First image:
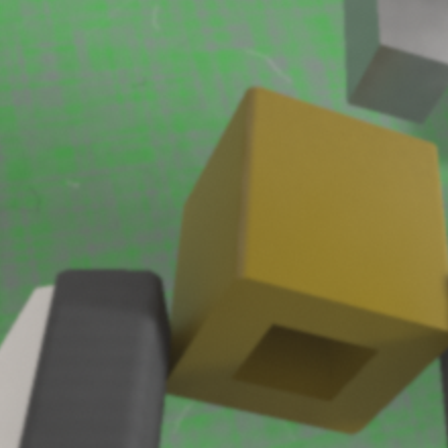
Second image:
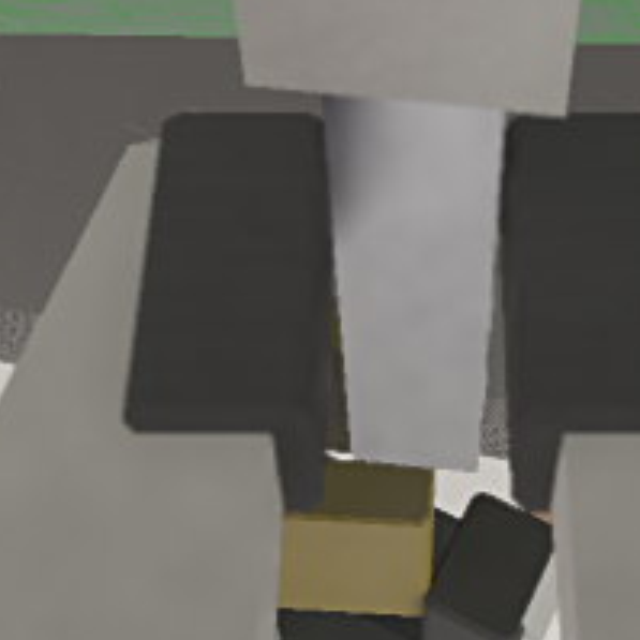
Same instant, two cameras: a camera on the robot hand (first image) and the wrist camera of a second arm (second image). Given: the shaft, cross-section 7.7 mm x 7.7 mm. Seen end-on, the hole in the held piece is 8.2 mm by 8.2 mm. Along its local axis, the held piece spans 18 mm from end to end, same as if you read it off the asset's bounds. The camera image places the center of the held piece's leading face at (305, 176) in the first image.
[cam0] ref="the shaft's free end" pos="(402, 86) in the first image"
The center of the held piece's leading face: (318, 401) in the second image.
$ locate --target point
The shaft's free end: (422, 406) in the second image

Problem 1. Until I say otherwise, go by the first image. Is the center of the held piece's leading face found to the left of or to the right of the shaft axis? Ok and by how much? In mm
9 mm left
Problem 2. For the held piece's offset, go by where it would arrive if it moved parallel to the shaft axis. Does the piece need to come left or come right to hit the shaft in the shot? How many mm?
Right, 9 mm
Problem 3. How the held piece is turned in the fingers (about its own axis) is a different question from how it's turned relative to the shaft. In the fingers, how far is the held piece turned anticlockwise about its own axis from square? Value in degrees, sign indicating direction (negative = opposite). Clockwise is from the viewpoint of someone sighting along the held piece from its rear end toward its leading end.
-24
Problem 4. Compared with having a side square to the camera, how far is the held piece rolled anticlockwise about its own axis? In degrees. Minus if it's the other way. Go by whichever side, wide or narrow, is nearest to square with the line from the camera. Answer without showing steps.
-24
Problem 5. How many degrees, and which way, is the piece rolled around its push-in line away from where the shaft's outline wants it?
4° clockwise.
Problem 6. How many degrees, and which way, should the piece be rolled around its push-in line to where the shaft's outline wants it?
4° counterclockwise.
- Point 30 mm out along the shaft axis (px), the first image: (428, 379)
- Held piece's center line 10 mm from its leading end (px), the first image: (304, 272)
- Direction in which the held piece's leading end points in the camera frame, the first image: [0.01, -0.75, 0.66]
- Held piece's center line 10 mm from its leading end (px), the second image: (324, 459)
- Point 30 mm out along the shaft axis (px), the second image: (421, 575)
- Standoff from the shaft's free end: 10 mm
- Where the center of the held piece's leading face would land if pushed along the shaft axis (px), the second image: (310, 333)
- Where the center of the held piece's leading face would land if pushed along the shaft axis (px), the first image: (306, 95)
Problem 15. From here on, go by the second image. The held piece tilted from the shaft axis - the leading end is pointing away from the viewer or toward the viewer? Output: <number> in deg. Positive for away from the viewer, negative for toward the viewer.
0
